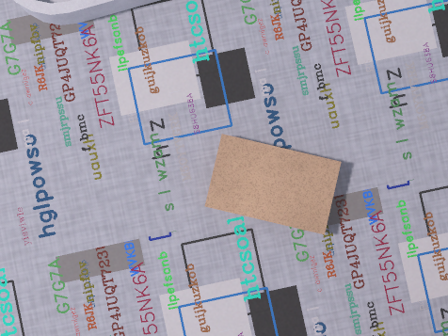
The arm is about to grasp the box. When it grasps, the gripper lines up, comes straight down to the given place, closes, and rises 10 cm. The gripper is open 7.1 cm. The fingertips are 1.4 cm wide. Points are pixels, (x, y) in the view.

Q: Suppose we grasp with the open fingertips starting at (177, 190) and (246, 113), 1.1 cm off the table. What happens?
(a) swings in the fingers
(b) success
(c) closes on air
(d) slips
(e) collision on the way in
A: d
